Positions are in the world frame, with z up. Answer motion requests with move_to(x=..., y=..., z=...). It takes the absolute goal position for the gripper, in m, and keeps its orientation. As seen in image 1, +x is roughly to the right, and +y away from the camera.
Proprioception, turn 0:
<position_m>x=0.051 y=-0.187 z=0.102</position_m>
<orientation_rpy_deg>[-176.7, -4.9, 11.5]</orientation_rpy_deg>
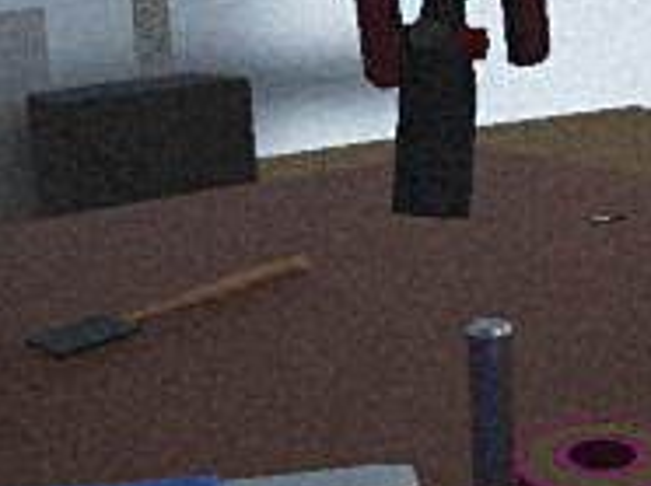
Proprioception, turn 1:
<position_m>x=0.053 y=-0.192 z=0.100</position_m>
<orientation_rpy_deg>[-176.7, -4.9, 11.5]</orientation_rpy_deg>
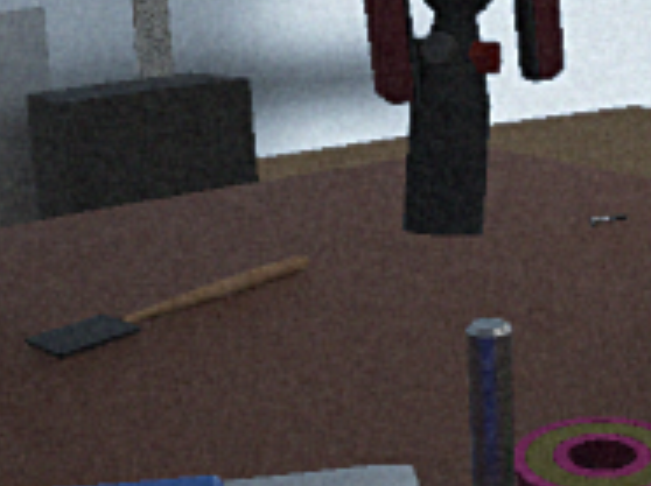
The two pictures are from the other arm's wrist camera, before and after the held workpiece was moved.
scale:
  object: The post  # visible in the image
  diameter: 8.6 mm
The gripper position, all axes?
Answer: x=0.053 y=-0.192 z=0.100

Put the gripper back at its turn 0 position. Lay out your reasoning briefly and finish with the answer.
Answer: Now at x=0.053 y=-0.192 z=0.100
Move by x=-0.002 y=0.005 z=0.002
x: 0.053 - 0.002 = 0.051
y: -0.192 + 0.005 = -0.187
z: 0.100 + 0.002 = 0.102
Final answer: move_to(x=0.051, y=-0.187, z=0.102)

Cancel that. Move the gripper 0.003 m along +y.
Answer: move_to(x=0.053, y=-0.189, z=0.100)
